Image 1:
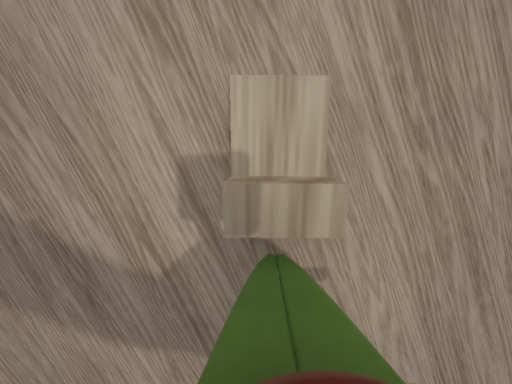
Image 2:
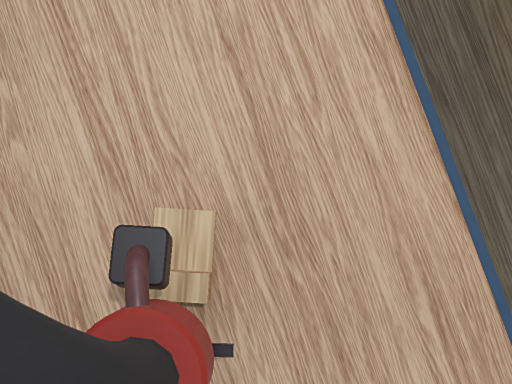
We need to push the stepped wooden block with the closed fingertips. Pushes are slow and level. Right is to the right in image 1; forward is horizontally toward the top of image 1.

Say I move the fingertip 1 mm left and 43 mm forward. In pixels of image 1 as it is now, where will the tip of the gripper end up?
[275, 186]

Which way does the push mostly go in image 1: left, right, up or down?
up

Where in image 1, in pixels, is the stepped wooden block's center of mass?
[278, 167]

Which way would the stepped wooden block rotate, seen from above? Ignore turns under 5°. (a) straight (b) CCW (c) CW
a
